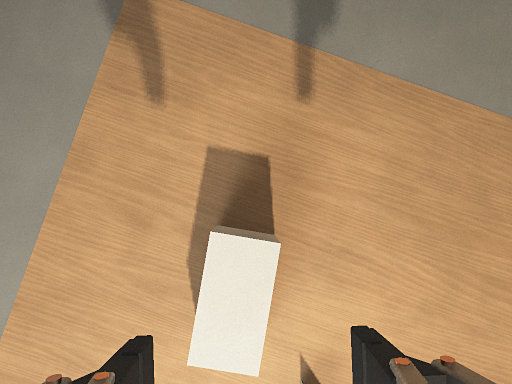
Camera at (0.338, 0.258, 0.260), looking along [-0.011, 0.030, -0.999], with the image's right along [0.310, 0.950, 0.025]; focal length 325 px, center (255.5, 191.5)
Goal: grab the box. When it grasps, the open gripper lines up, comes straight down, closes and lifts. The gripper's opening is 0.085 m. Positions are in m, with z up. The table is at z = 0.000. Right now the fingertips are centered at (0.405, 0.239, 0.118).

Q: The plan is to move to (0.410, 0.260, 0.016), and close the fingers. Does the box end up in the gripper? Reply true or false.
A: false

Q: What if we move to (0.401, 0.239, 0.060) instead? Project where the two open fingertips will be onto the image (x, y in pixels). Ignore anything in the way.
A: (179, 308) and (318, 302)

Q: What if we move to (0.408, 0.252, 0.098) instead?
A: (192, 341) and (364, 334)

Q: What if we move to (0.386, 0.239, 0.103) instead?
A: (151, 310) and (328, 302)
